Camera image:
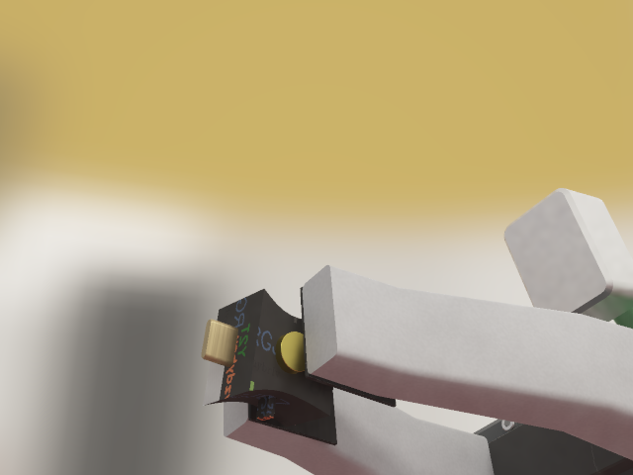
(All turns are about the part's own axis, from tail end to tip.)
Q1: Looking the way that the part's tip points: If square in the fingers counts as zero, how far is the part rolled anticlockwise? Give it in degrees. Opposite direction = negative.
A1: 16
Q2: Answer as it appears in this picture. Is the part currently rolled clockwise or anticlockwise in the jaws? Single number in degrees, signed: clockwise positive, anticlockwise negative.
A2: 16
